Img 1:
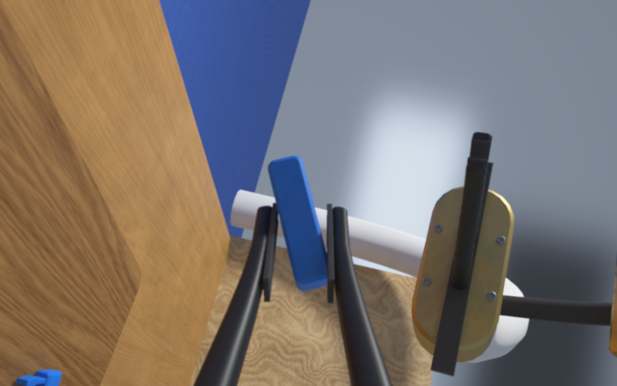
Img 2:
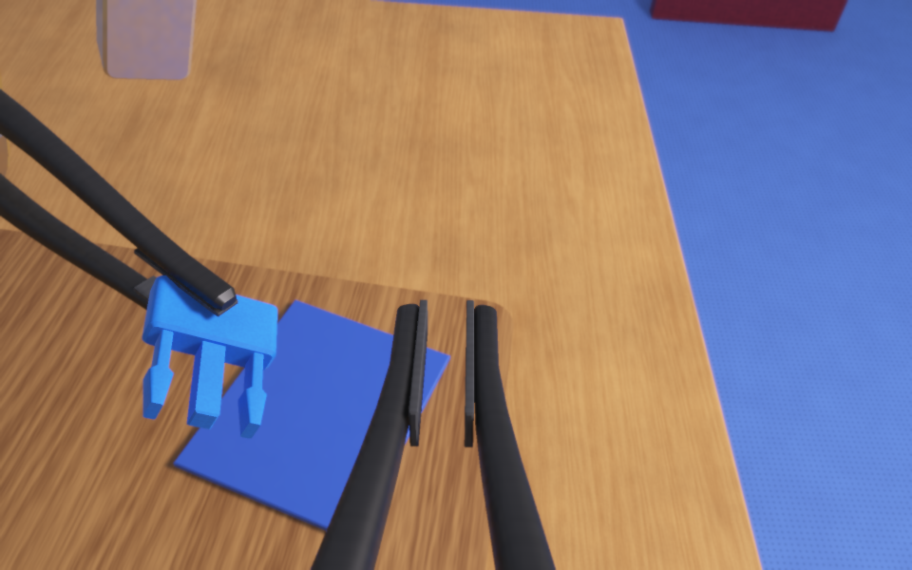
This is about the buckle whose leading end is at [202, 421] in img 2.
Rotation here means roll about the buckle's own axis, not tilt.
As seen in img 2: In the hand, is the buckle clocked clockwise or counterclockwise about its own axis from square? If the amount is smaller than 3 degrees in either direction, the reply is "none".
Clockwise
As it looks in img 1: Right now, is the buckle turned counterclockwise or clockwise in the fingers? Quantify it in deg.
Counterclockwise, 15 degrees
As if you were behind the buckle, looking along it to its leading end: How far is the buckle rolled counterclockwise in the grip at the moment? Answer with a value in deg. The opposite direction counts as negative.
15
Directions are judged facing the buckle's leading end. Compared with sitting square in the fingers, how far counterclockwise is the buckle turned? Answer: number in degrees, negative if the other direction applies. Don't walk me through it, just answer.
-15
